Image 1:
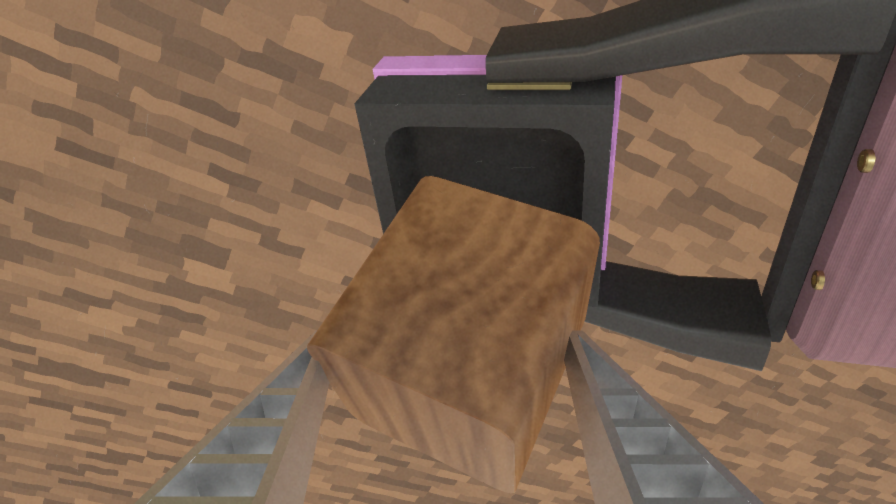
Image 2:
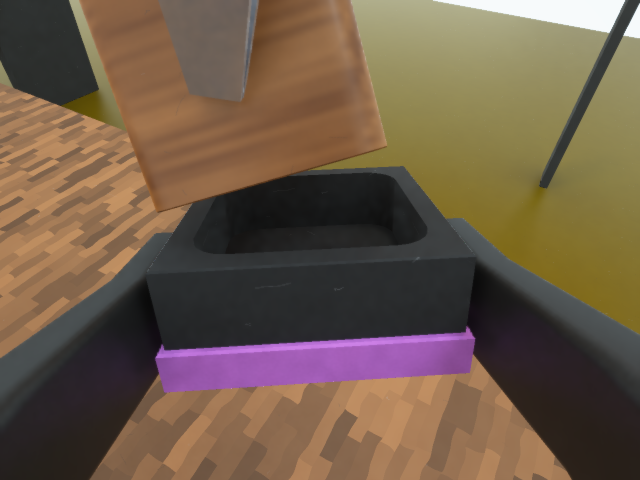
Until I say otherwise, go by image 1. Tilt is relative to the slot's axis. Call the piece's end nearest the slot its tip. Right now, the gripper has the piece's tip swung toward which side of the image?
Right

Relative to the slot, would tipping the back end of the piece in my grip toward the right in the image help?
Yes

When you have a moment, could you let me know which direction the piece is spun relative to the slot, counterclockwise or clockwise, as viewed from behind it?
Clockwise

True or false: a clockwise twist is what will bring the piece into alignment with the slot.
False

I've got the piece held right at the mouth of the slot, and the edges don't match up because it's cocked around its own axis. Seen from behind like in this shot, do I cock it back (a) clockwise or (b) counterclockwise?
b

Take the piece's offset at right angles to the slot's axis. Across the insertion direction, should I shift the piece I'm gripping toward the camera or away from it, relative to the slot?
I should shift it toward the camera.

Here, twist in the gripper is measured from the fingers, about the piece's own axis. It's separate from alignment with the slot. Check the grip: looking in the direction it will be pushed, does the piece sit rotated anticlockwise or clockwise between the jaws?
It sits rotated anticlockwise between the jaws.

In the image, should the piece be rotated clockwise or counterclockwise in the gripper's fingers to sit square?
clockwise

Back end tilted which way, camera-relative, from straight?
Away from the camera.

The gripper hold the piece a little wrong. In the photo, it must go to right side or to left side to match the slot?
Left side

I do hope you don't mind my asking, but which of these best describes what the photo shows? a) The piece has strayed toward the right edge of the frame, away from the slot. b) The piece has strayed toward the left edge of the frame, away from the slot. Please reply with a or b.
a

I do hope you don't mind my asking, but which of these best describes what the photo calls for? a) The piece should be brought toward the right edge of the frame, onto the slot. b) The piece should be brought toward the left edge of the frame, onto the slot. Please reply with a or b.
b
